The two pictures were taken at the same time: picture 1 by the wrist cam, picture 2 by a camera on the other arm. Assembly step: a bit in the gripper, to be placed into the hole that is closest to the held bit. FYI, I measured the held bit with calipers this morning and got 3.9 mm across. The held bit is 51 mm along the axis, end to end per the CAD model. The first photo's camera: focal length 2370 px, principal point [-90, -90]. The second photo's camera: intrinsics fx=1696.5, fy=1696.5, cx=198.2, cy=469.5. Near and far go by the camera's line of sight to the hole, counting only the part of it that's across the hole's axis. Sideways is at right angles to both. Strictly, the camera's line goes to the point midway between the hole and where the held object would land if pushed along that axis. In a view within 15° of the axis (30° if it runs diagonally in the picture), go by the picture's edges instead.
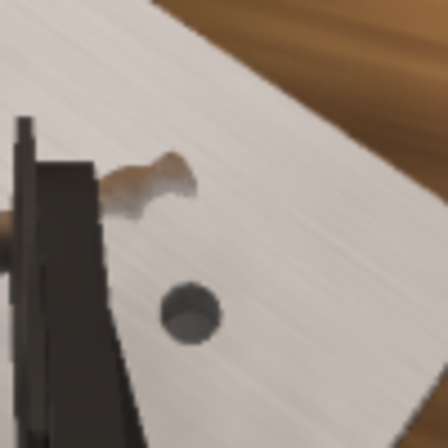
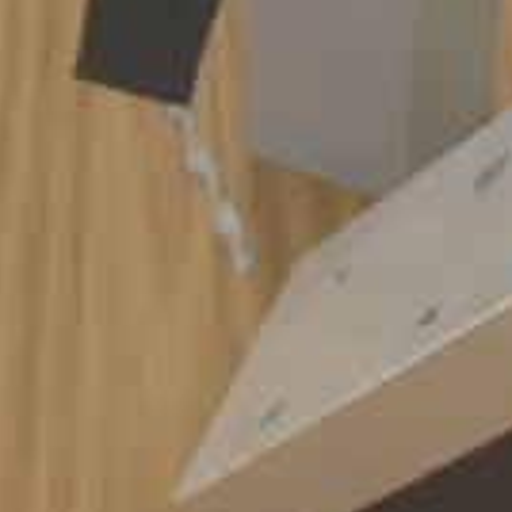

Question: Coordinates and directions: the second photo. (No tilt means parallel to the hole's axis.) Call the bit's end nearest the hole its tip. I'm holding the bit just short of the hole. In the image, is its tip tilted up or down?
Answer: Down

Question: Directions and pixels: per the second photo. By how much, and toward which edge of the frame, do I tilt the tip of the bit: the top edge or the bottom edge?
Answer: 19° toward the top edge

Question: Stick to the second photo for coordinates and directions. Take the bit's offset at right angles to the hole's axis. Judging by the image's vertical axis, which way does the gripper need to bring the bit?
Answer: Up

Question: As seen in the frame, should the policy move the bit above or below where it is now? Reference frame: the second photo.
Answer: Above

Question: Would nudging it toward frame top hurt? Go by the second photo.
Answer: No

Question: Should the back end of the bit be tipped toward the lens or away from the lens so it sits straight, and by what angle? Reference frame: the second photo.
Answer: Away from the lens, 27°
